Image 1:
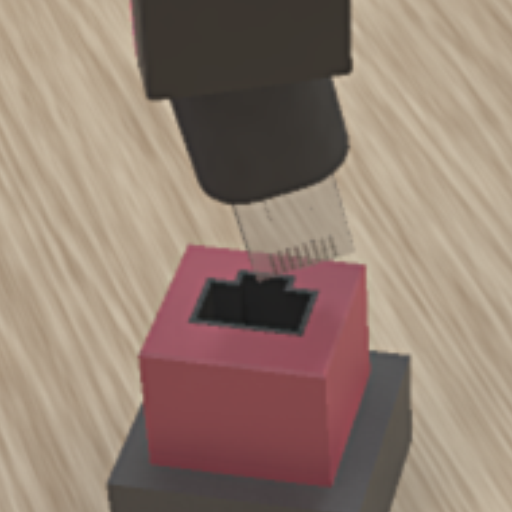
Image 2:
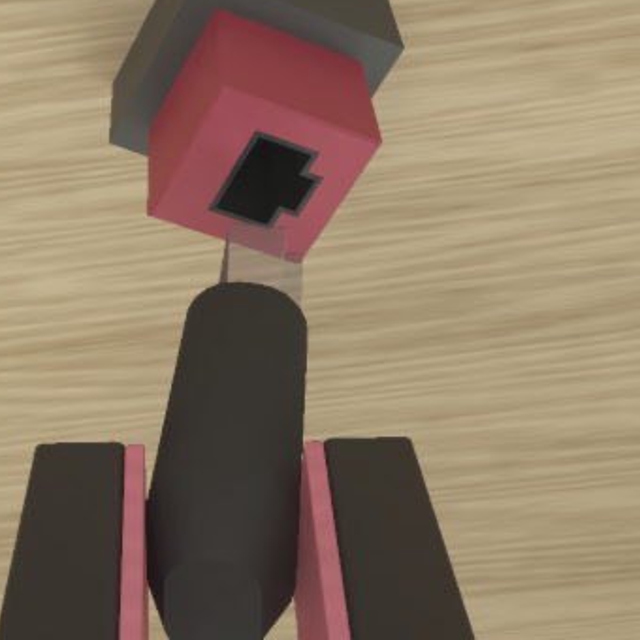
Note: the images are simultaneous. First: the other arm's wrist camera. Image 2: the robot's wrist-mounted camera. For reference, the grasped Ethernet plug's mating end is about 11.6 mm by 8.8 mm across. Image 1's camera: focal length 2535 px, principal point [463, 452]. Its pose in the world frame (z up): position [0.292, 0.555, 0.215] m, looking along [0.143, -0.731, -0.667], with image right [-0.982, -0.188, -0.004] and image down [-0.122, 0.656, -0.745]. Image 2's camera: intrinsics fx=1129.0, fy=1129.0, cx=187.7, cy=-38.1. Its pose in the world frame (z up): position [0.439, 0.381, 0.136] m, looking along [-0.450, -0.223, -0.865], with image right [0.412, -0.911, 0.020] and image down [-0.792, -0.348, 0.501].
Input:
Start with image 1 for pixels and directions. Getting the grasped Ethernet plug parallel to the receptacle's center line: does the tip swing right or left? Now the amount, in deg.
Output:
10° left
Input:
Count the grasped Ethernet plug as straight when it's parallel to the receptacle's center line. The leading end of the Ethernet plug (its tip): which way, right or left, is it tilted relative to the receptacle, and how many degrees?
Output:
Right, 10°
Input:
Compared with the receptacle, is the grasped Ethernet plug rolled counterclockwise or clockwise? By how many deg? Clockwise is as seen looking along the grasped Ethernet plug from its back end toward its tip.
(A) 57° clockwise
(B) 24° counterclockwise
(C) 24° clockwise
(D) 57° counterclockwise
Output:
B
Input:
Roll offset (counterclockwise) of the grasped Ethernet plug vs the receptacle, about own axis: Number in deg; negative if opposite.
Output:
24
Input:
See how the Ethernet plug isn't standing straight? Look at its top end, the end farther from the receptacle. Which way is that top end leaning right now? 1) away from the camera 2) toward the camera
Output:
2
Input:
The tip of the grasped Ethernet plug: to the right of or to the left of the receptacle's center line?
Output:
right
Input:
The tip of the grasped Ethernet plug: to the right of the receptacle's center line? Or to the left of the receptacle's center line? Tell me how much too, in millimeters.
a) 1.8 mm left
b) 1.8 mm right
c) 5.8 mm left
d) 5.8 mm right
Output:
d
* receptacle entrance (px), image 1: [254, 306]
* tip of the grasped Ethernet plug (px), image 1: [301, 248]
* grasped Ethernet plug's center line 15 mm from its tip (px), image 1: [272, 157]
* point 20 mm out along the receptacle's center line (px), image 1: [243, 165]
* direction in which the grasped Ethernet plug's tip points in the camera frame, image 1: [0.16, 0.60, 0.79]
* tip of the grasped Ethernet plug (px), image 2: [256, 266]
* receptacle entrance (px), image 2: [262, 181]
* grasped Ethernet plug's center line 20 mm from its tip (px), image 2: [241, 380]
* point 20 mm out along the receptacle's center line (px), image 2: [277, 307]
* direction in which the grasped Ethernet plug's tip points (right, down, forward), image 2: [0.13, -0.32, 0.94]
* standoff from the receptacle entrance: 8.4 mm
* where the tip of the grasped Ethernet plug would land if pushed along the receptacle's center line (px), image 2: [251, 216]
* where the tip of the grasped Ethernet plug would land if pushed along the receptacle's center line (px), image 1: [304, 306]
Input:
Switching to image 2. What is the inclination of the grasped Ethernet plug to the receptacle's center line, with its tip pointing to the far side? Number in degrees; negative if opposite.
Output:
12
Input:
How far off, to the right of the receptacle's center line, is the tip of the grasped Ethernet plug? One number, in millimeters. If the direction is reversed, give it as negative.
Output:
-1.9
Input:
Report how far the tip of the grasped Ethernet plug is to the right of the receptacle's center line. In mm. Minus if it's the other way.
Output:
-1.9
